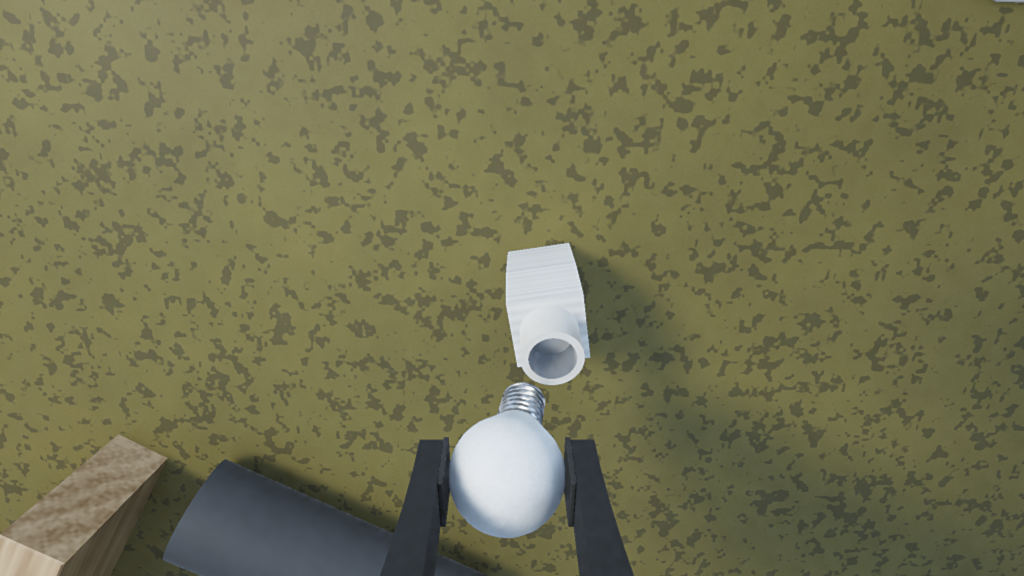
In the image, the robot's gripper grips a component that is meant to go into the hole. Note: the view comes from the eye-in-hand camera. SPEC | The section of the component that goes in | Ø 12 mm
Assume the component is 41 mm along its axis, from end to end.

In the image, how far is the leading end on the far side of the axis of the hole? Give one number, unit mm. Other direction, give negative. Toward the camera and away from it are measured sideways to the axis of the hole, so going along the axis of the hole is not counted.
8.6
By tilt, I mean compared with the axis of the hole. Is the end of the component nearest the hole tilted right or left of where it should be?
right
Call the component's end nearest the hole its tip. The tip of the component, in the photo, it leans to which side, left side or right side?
right
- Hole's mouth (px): [552, 359]
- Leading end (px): [524, 398]
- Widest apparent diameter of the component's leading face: 42 px
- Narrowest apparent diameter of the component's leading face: 33 px
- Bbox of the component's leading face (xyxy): [503, 381, 545, 415]
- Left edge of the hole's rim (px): [528, 360]
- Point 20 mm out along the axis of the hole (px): [558, 405]
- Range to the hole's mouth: 15.8 cm
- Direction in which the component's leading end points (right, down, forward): [0.17, -0.46, 0.87]
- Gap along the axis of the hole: 5.4 mm
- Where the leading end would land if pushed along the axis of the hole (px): [523, 386]
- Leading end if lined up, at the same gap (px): [554, 370]
